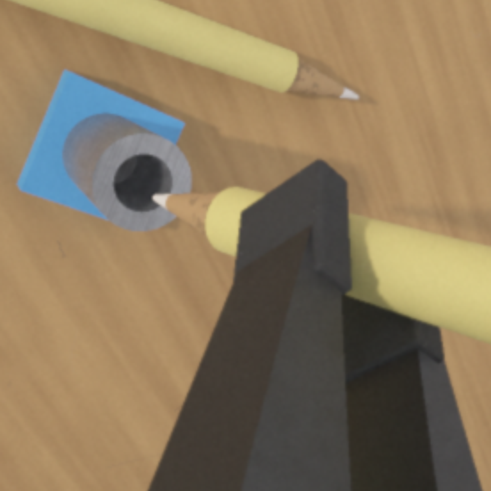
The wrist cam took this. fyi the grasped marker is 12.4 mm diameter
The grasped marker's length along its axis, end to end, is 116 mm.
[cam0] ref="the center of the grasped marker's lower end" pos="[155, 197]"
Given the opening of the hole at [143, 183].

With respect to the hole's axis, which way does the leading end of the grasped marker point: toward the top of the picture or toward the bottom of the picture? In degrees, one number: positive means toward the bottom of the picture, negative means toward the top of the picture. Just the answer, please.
+1
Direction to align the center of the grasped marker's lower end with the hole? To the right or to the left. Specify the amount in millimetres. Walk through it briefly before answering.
Leading end at [155, 197], hole at [143, 183]
Gap along the axis ≈ 11.3 mm
Pushed straight in, it lands at [141, 186]
Its miss has a component of 2.7 px to the left
Scale that way ≈ 4.53 px/mm
Offset = 2.7 / 4.53 = 0.6 mm
=> Right, 0.6 mm
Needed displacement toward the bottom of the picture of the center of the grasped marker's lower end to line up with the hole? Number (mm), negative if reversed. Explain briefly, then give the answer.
Leading end at [155, 197], hole at [143, 183]
Gap along the axis ≈ 11.3 mm
Pushed straight in, it lands at [141, 186]
Its miss has a component of 3.0 px toward the bottom of the picture
Scale that way ≈ 4.41 px/mm
Offset = 3.0 / 4.41 = 0.7 mm
=> -0.7
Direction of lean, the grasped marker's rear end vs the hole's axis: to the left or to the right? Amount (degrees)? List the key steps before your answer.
Leading end at [155, 197]
50 mm back along its center line: [325, 247]
If it were straight, that would be at [249, 271]
The difference has a component of 82.9 px to the right
At about 5.89 px/mm, that's 82.9 / 5.89 = 14.1 mm
Its rear end leans asin(14.1 / 50) = 16° that way, so its leading end points to the left
=> Right, 16°
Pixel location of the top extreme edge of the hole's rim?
[141, 153]
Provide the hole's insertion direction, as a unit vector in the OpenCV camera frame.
[-0.49, -0.26, 0.83]
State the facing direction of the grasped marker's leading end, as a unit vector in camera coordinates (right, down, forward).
[-0.71, -0.19, 0.67]
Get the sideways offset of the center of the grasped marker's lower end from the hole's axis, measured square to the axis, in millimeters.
0.9 mm
